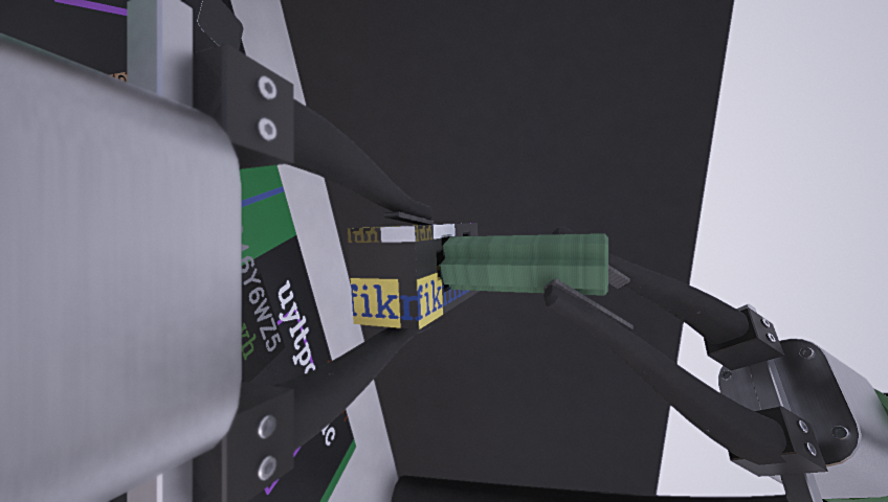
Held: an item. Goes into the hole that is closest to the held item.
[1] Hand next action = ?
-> Turn the item 19° clockwise, as seen from its rear end. Then push it straight in.

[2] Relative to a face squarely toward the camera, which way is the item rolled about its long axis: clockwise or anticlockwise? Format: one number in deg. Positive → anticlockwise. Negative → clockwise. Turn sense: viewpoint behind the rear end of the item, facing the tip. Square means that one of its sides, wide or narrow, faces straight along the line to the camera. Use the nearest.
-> 26

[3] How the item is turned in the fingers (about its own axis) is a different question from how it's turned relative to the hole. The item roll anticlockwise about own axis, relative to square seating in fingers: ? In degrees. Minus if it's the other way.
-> -19
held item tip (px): [448, 263]
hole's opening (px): [447, 262]
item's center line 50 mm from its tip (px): [573, 264]
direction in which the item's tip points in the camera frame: [-0.92, -0.01, 0.38]
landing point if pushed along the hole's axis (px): [447, 263]
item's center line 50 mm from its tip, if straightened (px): [573, 264]
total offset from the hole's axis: 0.03 cm
